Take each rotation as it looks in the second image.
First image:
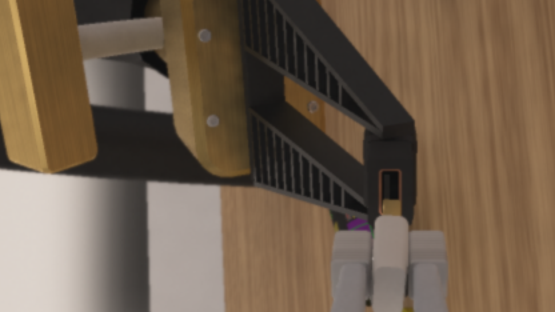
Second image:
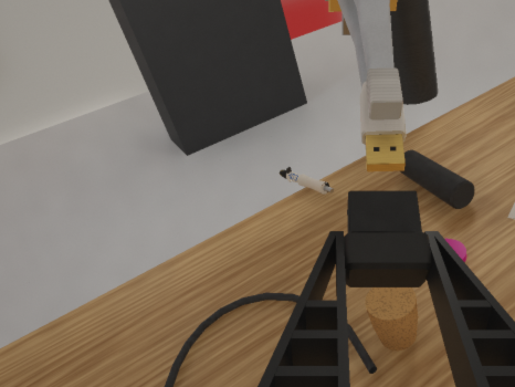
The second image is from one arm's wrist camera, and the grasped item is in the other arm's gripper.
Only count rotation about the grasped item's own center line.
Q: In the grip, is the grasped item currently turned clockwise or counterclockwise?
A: counterclockwise
